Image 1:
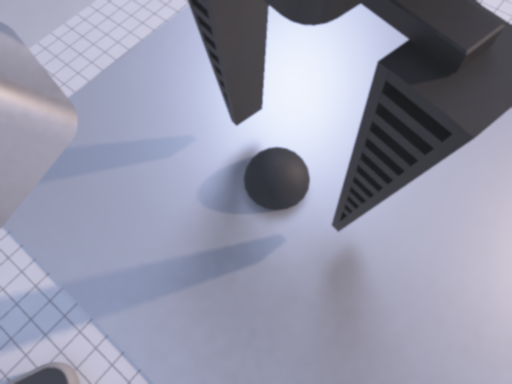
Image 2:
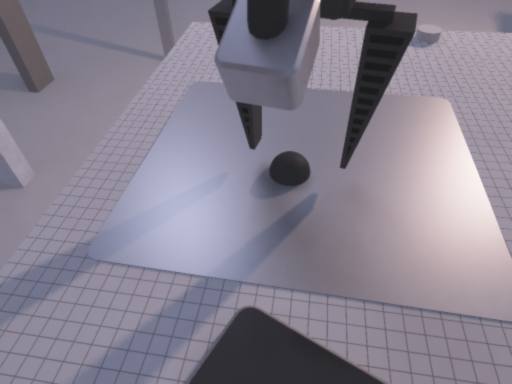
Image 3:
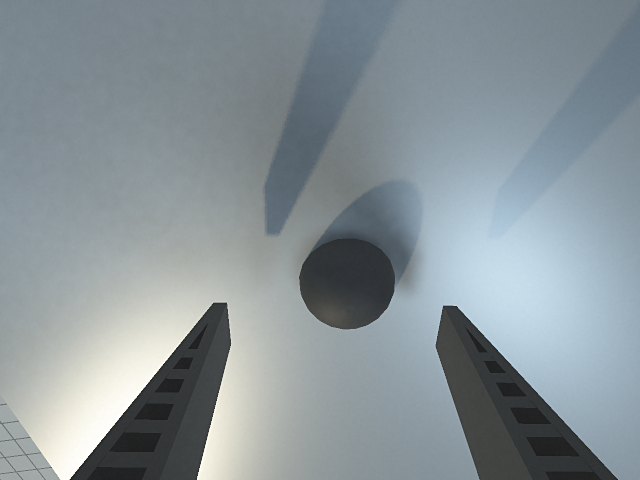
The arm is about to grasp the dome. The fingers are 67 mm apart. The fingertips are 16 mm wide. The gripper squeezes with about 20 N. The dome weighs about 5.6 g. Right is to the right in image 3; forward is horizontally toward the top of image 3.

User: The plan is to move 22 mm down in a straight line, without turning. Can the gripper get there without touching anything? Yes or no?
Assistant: No
